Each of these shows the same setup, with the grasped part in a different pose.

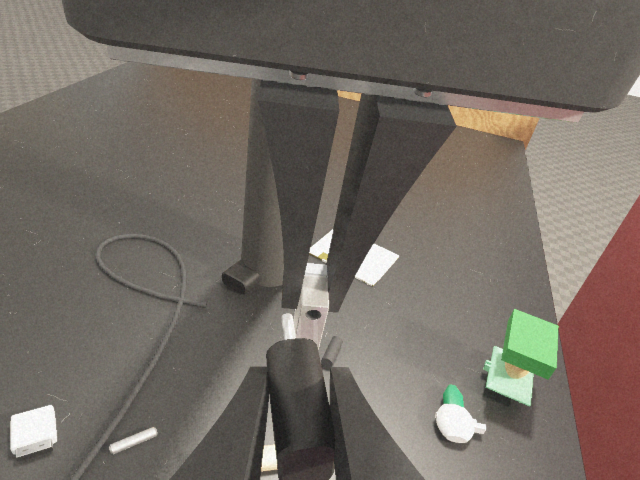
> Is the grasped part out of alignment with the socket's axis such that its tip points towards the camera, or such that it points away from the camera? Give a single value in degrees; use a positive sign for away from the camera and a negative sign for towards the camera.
-1
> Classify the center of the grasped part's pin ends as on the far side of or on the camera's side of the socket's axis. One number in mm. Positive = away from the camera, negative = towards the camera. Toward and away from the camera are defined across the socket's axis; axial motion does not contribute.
-1
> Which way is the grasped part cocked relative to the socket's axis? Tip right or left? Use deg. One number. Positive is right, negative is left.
-9
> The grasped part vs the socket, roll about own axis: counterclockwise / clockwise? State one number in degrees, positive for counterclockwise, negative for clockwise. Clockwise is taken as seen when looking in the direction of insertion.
6
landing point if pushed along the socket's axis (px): x=286, y=328
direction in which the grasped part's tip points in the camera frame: [-0.17, -0.69, 0.70]

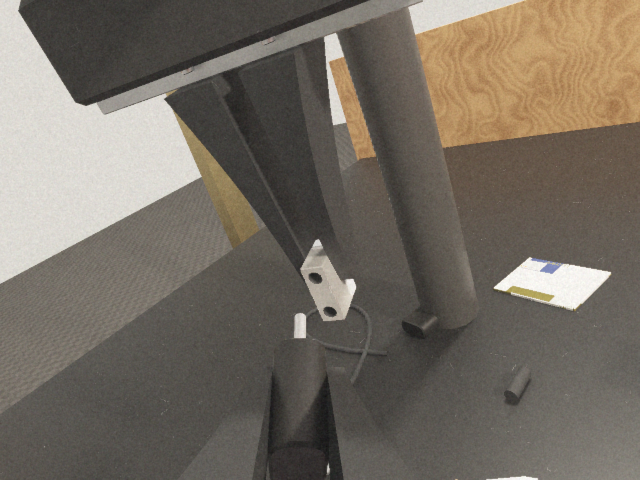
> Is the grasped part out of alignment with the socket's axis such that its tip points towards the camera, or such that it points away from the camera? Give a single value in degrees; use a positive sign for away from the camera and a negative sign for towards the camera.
-2
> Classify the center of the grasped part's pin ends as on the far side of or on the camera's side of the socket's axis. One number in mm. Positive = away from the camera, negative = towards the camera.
3
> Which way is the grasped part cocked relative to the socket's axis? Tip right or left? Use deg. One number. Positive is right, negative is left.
-19
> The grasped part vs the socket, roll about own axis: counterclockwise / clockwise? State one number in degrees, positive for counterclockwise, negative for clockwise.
-24
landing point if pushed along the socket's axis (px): x=315, y=296
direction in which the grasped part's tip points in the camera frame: [-0.02, -0.68, 0.73]

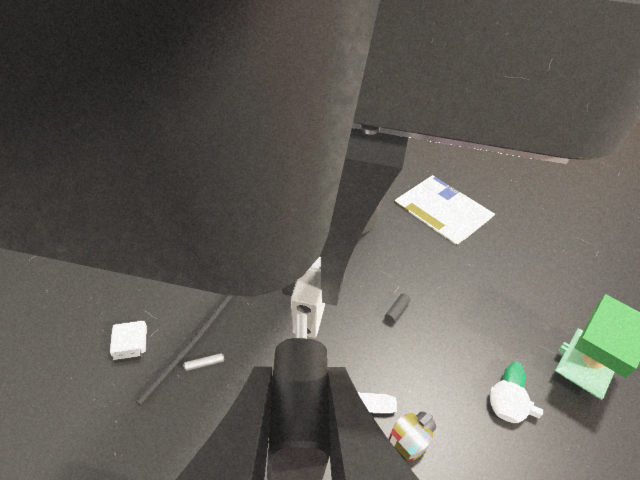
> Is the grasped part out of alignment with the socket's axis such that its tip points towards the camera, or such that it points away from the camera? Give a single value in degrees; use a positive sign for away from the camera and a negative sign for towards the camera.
13
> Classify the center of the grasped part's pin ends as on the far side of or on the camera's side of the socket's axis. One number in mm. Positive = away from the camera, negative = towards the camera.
-6
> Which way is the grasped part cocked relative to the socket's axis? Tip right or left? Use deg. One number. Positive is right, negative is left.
-12
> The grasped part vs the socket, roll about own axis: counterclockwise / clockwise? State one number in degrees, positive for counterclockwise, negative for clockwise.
-5
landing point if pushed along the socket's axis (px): x=304, y=313
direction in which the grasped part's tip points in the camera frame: [-0.02, -0.68, 0.73]

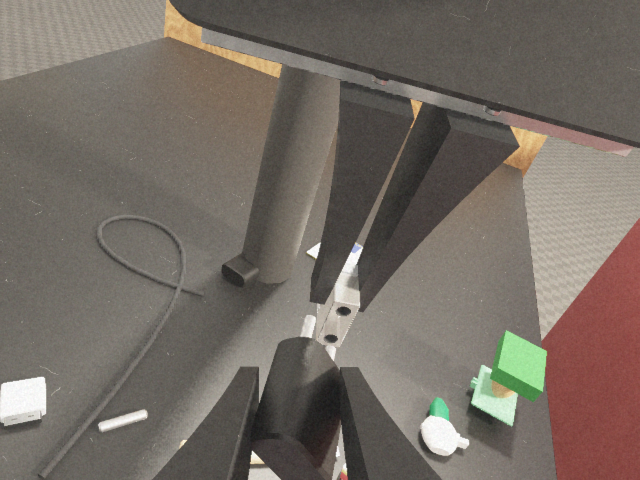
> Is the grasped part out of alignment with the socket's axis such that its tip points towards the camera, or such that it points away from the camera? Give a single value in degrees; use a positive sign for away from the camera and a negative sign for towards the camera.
2
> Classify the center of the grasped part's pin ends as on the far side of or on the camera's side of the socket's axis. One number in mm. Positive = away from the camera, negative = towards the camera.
-2
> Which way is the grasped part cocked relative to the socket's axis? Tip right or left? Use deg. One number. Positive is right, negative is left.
9
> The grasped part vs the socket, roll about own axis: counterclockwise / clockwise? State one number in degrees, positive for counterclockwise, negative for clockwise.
41
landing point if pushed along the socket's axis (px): x=321, y=321
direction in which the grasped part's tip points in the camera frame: [0.18, -0.64, 0.75]

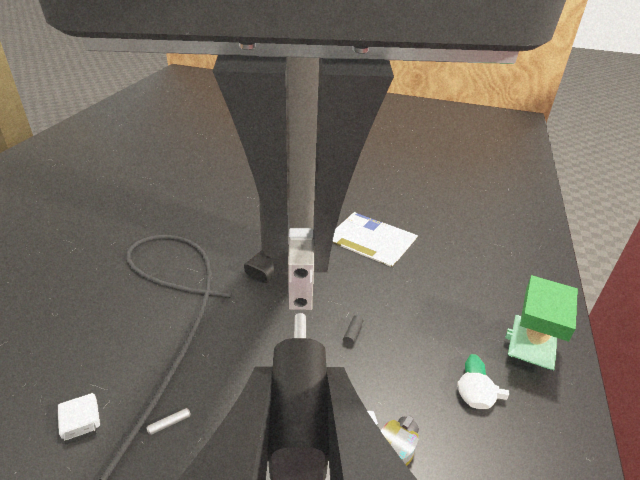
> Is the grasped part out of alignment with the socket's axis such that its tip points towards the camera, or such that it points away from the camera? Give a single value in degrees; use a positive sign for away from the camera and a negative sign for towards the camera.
0
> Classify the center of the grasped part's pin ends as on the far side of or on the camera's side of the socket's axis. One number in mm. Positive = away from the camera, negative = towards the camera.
0
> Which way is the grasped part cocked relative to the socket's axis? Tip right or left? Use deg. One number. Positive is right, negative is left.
0
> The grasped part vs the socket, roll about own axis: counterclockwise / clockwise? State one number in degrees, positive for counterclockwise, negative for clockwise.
0
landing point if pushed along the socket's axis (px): x=300, y=288
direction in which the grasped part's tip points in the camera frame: [-0.02, -0.68, 0.73]
